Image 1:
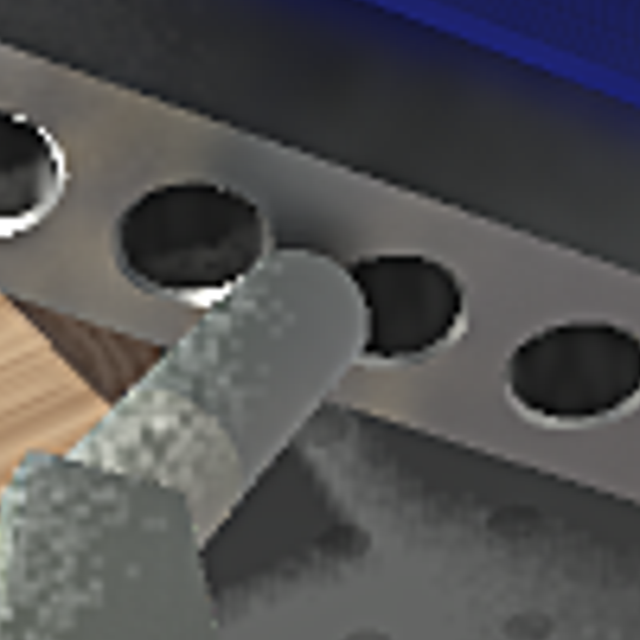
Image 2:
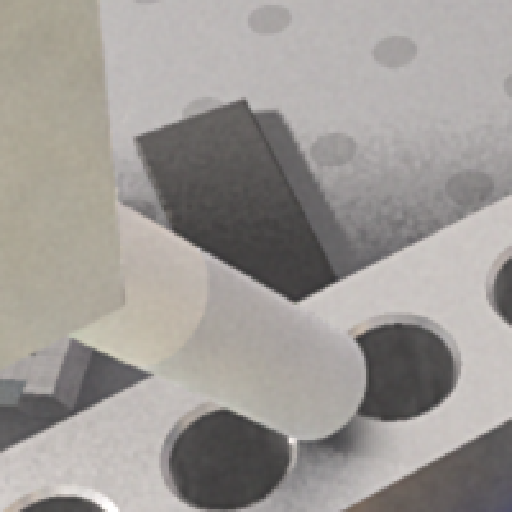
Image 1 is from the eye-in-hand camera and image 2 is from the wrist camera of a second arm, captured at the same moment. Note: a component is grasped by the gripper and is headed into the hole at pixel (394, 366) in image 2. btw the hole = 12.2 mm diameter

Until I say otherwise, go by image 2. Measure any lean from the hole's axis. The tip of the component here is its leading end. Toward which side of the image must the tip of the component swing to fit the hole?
Left

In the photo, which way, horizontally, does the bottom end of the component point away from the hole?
Right

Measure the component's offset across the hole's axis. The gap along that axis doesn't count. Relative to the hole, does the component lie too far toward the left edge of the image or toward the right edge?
It lies too far toward the left edge.

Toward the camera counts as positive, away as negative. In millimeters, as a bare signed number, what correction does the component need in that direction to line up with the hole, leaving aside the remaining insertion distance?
-2.9

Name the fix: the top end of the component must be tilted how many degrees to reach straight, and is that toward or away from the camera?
10 degrees away from the camera
